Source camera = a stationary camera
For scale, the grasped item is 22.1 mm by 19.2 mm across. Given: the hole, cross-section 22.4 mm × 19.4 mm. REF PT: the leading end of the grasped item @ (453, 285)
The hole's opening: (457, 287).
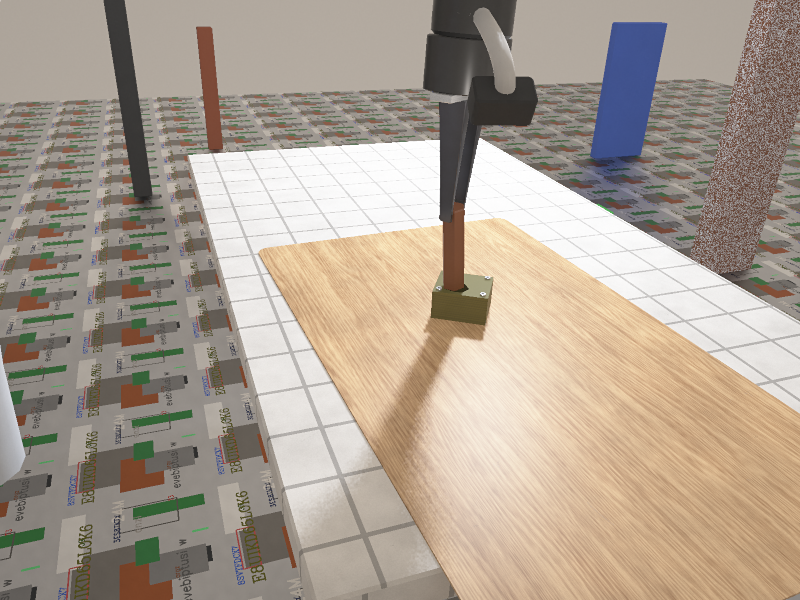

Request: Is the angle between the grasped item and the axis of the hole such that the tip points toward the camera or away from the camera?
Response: Away
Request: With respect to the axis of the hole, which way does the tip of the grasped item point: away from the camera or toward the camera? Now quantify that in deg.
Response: 7° away
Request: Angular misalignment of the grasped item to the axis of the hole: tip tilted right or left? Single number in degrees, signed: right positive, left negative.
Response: 4
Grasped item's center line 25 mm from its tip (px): (453, 263)
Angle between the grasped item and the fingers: 12°
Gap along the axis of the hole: 1.4 mm
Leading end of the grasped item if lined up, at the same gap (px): (457, 286)
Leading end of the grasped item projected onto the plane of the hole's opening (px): (453, 287)
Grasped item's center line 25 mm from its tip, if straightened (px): (455, 261)
